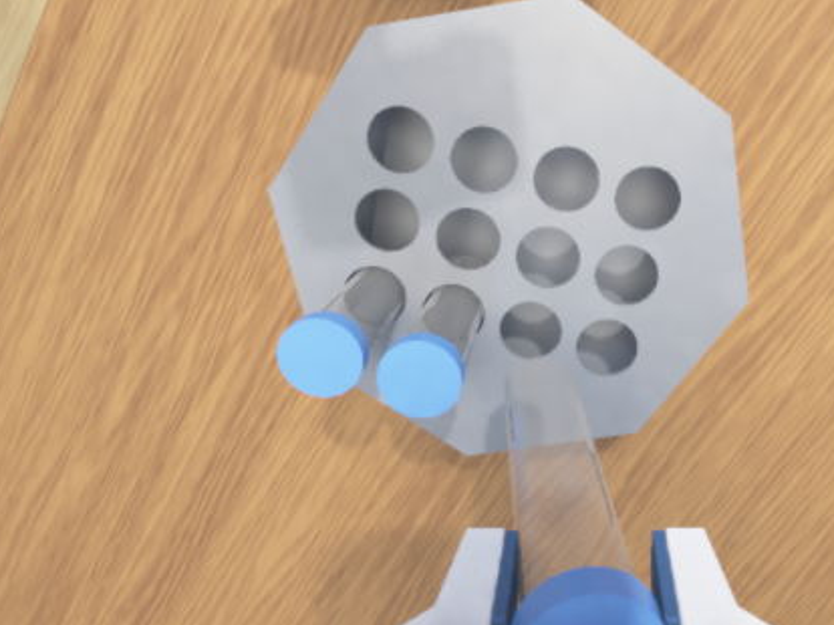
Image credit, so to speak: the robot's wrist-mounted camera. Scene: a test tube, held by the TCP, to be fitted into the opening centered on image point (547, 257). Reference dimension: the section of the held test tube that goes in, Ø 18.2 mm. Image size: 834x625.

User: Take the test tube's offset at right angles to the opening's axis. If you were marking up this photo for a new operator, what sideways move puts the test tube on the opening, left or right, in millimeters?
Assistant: Left, 3 mm

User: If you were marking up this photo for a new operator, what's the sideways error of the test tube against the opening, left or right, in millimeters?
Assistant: Right, 3 mm

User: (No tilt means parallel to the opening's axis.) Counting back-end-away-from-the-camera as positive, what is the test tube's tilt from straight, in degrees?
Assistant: -2.6 degrees

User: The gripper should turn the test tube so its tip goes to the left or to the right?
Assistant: So the tip goes to the right.

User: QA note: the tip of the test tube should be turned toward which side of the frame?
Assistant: Right

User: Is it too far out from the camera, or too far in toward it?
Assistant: Too far out from the camera, 20 mm.

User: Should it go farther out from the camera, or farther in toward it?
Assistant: Farther in toward the camera, 20 mm.
